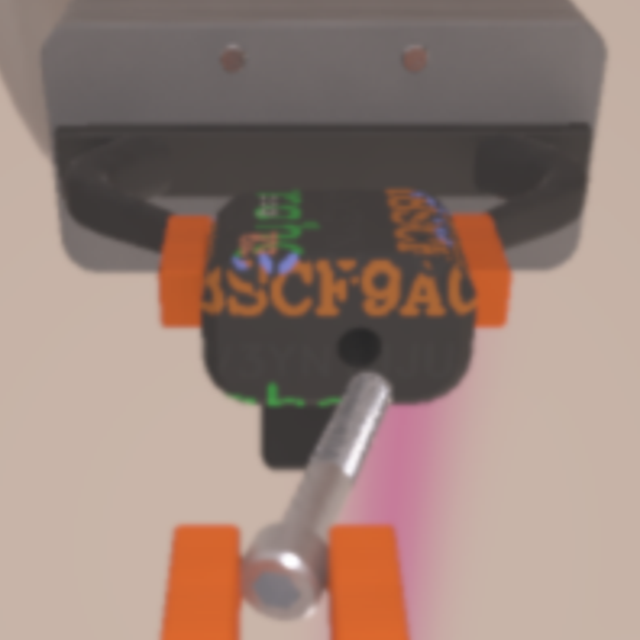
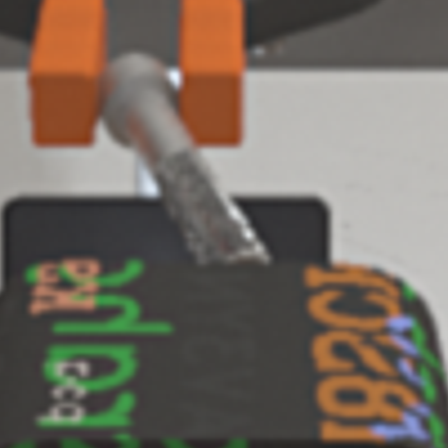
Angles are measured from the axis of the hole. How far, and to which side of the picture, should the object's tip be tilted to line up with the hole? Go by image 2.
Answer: 17° to the left
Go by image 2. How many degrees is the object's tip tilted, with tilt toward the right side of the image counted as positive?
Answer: 17°
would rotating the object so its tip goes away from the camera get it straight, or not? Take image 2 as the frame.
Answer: no
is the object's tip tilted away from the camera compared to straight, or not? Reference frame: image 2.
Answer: yes
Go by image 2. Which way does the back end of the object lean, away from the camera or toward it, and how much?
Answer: Toward the camera, 3 degrees.
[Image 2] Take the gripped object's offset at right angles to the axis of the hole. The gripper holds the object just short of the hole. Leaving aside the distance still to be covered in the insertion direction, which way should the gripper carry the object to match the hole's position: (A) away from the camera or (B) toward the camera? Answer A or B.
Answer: B
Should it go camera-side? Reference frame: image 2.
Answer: Yes.
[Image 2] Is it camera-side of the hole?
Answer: No.
